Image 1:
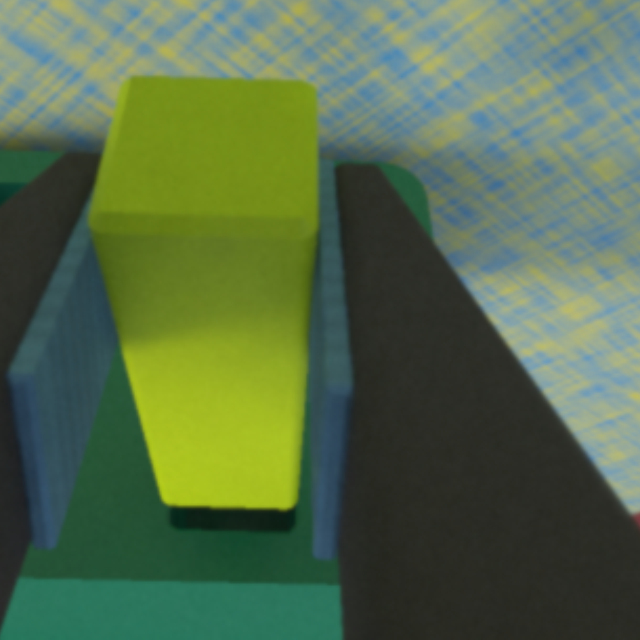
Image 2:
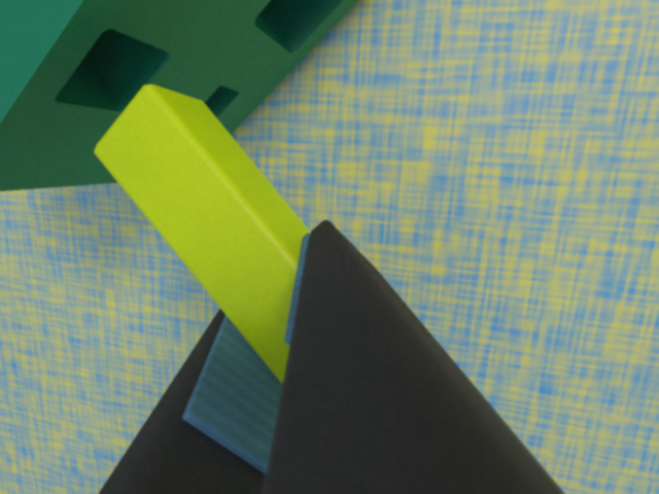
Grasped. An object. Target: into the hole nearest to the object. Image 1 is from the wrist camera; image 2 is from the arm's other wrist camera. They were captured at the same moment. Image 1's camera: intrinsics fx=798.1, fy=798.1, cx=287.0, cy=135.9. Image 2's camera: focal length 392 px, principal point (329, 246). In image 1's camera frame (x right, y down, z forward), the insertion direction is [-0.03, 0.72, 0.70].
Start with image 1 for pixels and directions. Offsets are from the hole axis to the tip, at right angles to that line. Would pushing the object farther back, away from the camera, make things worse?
No

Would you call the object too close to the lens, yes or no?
Yes

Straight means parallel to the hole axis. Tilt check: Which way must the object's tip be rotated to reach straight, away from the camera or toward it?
The tip must be rotated 2° toward the camera.

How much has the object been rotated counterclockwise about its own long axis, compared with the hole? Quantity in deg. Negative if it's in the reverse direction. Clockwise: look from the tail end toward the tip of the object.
-1

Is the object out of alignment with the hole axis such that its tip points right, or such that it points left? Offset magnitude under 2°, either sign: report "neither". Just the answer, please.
neither

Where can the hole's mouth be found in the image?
(235, 466)

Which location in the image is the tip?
(233, 442)

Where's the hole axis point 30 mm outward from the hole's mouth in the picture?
(233, 366)

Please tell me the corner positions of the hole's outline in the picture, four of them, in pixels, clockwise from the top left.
(181, 407), (296, 410), (296, 531), (168, 528)

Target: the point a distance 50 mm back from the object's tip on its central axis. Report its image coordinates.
(217, 229)

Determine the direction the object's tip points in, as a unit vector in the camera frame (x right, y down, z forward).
[-0.02, 0.69, 0.72]

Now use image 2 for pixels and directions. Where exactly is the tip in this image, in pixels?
(148, 121)

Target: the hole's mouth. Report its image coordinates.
(116, 77)

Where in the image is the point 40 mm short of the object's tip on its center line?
(272, 272)

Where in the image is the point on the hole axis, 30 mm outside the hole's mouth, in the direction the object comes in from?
(208, 188)

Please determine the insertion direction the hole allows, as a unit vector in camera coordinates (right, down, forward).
[-0.64, -0.77, -0.02]

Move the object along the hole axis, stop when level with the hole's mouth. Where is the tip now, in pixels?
(110, 75)

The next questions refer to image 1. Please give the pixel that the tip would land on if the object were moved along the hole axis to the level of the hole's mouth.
(234, 478)

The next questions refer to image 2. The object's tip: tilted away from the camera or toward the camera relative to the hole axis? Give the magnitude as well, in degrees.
Away, 2°

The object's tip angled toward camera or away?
away

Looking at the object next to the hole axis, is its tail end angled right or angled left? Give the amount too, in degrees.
0°
